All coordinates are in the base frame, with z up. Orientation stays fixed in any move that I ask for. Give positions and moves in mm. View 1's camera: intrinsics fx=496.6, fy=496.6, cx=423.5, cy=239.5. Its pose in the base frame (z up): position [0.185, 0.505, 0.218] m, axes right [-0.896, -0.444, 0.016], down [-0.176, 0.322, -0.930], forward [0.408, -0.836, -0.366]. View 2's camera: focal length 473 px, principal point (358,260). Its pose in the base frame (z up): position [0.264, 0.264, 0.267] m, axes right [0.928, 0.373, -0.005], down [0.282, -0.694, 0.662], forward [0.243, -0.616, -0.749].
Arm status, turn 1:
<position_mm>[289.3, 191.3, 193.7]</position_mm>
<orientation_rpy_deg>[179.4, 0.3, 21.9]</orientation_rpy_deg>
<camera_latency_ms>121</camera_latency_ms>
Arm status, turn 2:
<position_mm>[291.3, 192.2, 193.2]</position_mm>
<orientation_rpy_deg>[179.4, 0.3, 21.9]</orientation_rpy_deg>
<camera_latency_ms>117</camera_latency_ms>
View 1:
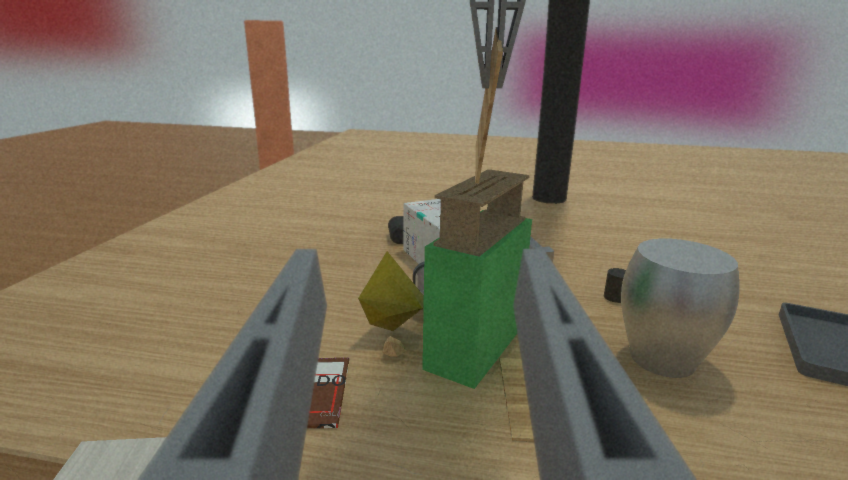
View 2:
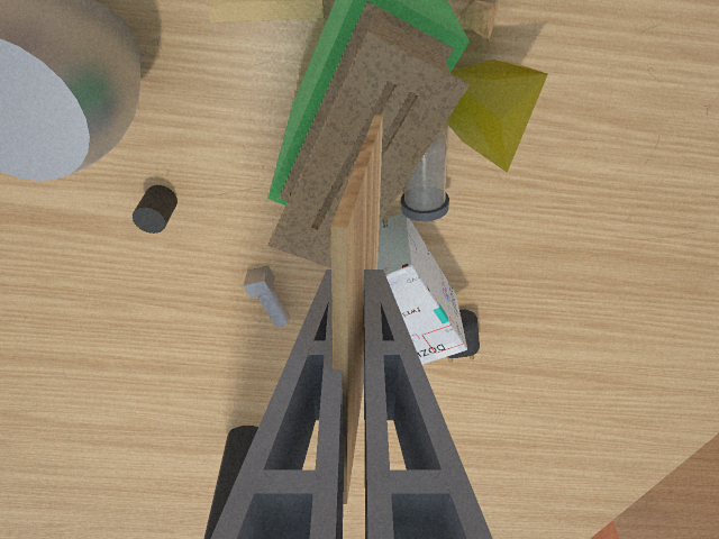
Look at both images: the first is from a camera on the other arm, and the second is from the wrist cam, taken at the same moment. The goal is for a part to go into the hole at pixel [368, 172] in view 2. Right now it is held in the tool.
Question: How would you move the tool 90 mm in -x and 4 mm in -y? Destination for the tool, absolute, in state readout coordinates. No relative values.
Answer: [201.3, 188.2, 193.2]
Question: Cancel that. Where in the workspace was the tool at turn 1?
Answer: [289.3, 191.3, 193.7]
